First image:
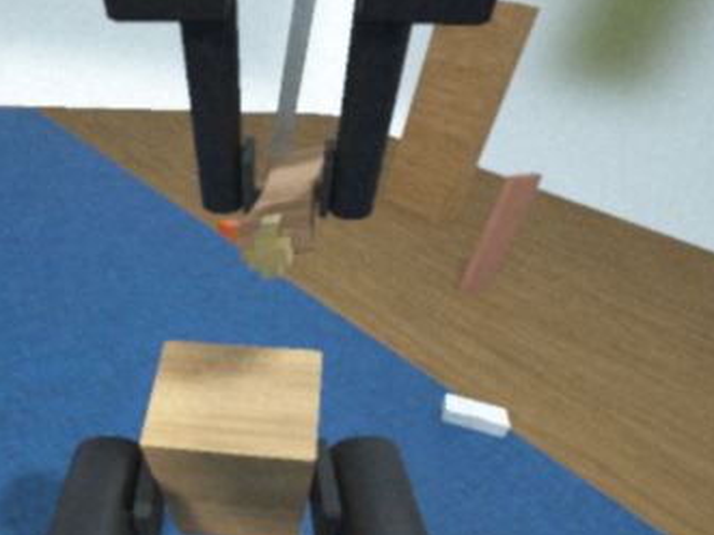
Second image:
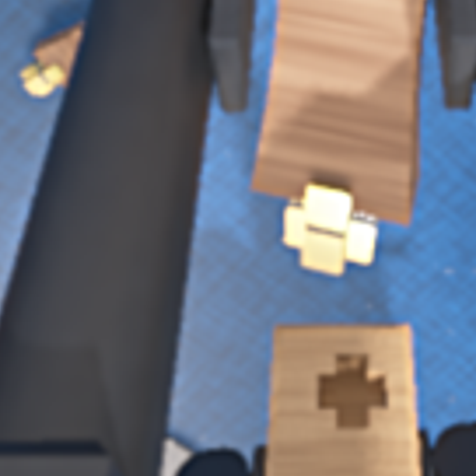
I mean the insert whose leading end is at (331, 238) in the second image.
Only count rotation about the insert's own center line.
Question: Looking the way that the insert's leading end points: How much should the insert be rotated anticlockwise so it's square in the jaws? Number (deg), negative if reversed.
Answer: 13

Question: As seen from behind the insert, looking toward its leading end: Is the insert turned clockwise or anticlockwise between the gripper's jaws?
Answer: Clockwise

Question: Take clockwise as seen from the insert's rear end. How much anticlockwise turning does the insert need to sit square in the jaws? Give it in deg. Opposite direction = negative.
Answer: 13
